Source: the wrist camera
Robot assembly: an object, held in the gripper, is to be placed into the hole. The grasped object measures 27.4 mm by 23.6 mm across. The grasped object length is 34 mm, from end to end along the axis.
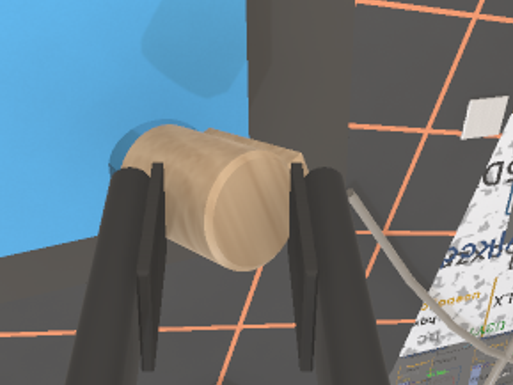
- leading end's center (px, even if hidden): (161, 175)
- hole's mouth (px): (158, 160)
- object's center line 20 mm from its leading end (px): (213, 195)
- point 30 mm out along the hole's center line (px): (186, 246)
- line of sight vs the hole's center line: 39.3 degrees
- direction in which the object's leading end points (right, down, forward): [-0.61, -0.04, 0.80]
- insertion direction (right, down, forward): [-0.27, -0.44, 0.86]

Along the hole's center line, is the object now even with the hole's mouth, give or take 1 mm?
no
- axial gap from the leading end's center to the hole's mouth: 13.2 mm
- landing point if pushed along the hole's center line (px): (150, 141)

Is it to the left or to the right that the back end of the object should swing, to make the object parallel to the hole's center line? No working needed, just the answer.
left

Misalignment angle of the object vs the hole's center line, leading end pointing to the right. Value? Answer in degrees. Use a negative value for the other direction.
-26.3

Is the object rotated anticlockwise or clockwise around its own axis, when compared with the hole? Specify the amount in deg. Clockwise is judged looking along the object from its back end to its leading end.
12.7 degrees anticlockwise

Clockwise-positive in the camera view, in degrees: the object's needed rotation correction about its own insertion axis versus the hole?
12.7°

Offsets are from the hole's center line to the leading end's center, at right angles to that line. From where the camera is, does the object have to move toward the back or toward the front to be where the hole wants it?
back

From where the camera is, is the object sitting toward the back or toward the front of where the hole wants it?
front

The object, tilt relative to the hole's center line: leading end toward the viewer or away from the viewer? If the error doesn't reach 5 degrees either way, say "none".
away

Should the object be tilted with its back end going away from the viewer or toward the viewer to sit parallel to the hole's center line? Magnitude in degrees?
15.8 degrees away
